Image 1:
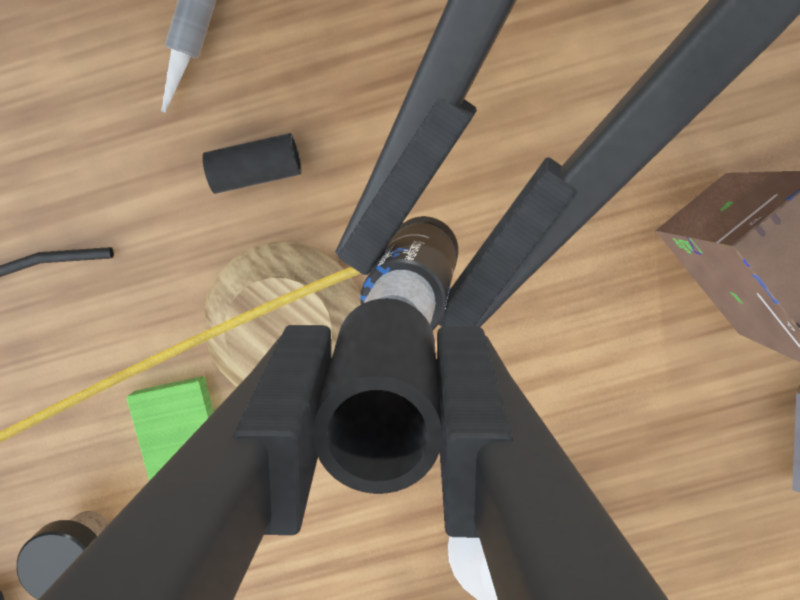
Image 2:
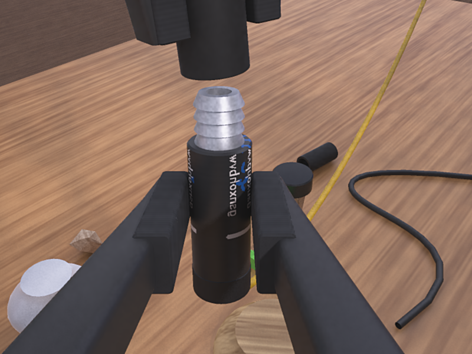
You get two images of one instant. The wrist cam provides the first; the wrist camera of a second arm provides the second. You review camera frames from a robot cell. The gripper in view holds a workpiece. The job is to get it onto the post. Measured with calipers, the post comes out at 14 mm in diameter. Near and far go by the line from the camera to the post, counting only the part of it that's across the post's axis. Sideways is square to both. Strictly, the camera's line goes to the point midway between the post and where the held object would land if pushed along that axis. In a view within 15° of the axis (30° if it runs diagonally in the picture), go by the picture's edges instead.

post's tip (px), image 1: x=393, y=322
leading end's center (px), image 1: x=386, y=344
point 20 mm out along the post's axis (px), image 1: x=378, y=357
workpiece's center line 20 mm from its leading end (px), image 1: x=382, y=385
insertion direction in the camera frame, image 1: [0.12, -0.28, 0.95]
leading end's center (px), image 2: x=215, y=69
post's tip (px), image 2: x=218, y=91
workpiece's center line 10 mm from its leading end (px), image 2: x=211, y=31
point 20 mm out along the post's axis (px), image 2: x=217, y=12
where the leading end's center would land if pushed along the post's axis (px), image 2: x=215, y=88
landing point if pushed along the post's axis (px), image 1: x=389, y=335
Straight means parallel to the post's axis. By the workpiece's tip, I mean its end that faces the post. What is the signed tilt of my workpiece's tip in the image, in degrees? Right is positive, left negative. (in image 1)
-6°
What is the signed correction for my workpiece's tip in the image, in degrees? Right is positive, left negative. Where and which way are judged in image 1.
6°
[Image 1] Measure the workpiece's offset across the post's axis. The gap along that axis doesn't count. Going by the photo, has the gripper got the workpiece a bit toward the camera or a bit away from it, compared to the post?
A bit away from the camera, 3 mm.
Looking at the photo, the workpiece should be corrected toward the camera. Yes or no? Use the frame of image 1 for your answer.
Yes
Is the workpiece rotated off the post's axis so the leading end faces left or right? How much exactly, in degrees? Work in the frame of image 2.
5° right
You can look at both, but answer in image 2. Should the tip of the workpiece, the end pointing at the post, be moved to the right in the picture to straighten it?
No
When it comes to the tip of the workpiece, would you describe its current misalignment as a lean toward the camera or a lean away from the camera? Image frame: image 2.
Away
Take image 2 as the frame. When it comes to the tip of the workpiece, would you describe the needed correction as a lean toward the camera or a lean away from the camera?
Toward
